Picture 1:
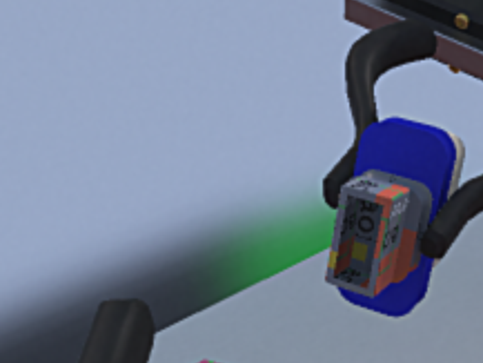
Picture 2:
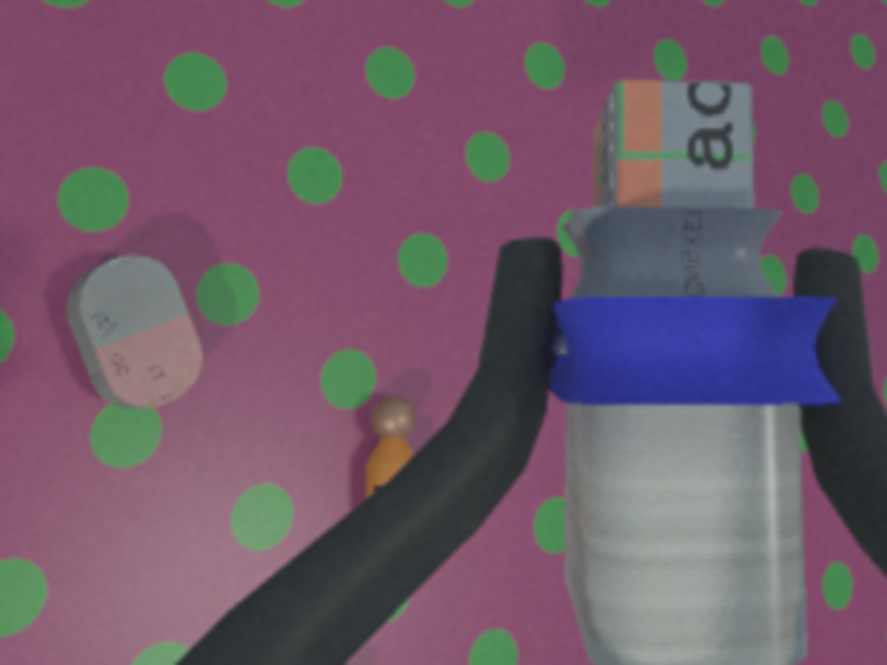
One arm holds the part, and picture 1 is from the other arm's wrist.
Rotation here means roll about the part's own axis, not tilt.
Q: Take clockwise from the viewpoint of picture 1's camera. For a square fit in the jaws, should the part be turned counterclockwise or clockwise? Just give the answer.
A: clockwise
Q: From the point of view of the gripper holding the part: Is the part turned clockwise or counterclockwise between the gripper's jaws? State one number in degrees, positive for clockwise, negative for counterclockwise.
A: 9
